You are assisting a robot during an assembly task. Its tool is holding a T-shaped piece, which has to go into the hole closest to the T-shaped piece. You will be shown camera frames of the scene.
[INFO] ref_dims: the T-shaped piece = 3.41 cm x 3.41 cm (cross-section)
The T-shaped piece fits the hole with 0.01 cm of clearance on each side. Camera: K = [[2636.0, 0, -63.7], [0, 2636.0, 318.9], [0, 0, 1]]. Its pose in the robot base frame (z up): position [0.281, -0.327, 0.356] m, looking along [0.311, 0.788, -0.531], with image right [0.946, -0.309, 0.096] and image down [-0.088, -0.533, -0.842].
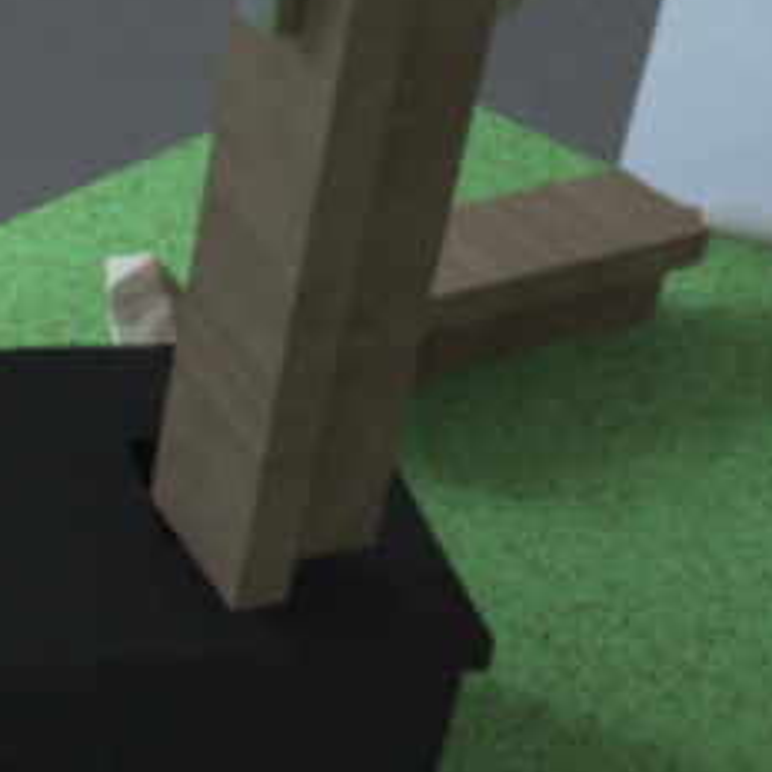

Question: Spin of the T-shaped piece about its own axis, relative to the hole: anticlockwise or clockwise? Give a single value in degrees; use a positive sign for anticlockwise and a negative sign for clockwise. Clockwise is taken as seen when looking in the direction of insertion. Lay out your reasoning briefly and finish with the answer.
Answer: Across its leading end, its midline runs from [193, 553] to [353, 526]
Matched to the hole, that would run from [187, 543] to [359, 536]
So it's rolled about 10° anticlockwise
Final answer: +10

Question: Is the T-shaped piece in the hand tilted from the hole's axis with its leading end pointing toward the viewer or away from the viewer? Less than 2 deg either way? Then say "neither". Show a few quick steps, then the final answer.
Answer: Leading end at [274, 540]
50 mm back along its center line: [321, 308]
If it were straight, that would be at [322, 307]
The difference has a component of 1.3 px toward the viewer
At about 2.97 px/mm, that's 1.3 / 2.97 = 0.4 mm
Its rear end leans asin(0.4 / 50) = 0° that way
Final answer: neither

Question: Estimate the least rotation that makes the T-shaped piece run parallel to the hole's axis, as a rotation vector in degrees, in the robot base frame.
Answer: [0, 0, 0]

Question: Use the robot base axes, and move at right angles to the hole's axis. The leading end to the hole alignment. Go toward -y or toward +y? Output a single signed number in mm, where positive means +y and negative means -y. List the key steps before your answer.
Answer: Move to the right ≈ -9.4 mm, along [0.86, -0.51, 0.00]
Move away from the viewer ≈ 23.4 mm, along [0.51, 0.86, 0.00]
y: -9.4 × -0.51 + 23.4 × 0.86 = 24.9 mm
Final answer: +24.9

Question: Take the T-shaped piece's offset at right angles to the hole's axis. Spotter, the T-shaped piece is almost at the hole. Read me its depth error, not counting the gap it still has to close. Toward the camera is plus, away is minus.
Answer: +23.4 mm

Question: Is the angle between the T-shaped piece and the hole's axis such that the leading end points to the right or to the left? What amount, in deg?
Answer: 0 deg
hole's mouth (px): [232, 487]
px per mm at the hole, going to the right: 5.3
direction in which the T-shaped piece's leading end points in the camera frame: [-0.09, 0.84, 0.54]
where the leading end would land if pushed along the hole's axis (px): [268, 568]
